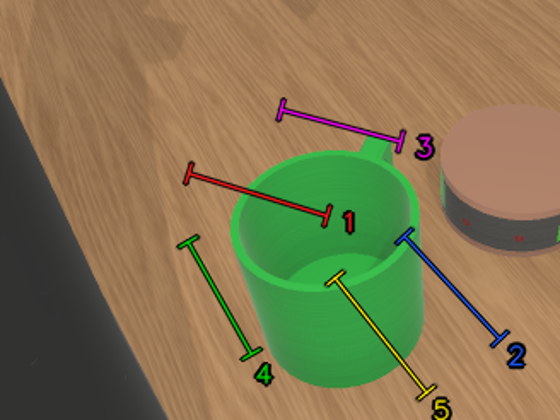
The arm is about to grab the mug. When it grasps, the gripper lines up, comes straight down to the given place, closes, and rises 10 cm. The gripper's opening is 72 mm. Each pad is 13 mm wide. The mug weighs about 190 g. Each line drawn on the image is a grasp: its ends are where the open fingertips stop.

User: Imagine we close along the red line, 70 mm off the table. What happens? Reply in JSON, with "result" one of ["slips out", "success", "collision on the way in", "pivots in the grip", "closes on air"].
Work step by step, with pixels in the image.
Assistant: Open fingertips: (188, 173) and (327, 215)
Way in: clear.
The fingers overlap it by 6 mm from their tips.
Width at the pads: 4 mm
Once gripped, the pads press on it head-on.
Weight: about 190 g
Center of mass: (342, 267), 37 mm horizontally from the middle of where it's gripped
The pads can hold that.
Answer: {"result": "success"}
